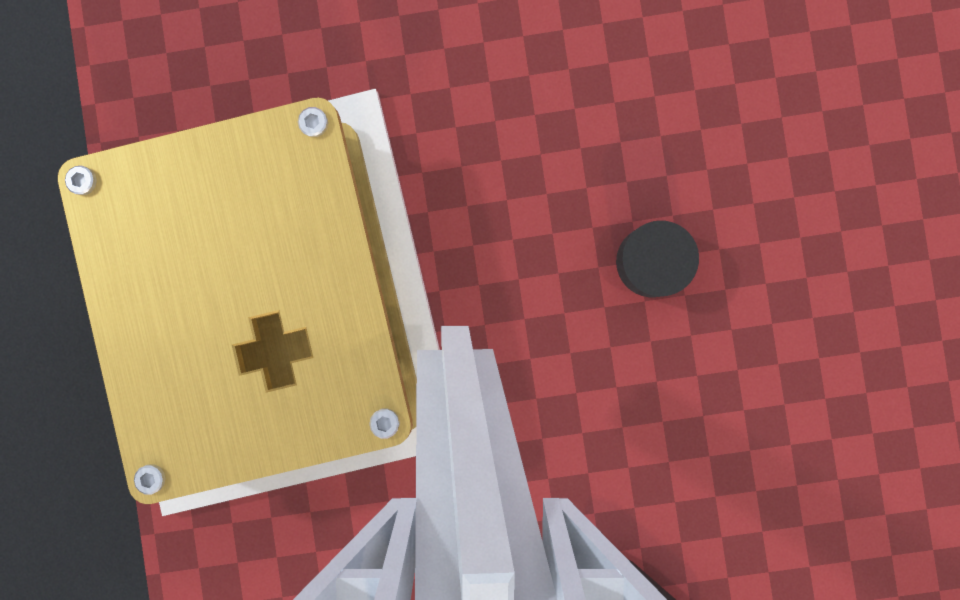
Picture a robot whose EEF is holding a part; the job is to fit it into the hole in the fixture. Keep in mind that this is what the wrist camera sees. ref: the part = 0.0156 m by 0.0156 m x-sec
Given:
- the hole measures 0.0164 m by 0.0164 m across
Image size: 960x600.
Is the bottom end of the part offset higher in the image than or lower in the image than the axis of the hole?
lower
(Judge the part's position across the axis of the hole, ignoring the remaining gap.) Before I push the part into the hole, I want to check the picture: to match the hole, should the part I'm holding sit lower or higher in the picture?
higher
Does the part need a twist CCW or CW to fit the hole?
It needs a 14° twist CCW.
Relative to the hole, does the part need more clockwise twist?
No.
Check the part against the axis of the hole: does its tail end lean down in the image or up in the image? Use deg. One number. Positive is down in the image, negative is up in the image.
16
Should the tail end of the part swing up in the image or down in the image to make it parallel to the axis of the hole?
up
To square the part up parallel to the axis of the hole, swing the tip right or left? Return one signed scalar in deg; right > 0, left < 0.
6
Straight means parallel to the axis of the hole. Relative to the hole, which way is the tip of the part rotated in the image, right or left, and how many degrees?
Left, 6 degrees
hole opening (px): [272, 351]
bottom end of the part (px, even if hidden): [454, 361]
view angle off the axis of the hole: 16°
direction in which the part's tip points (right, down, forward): [-0.07, -0.26, 0.96]
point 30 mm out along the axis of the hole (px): [228, 358]
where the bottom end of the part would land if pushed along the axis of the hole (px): [458, 357]
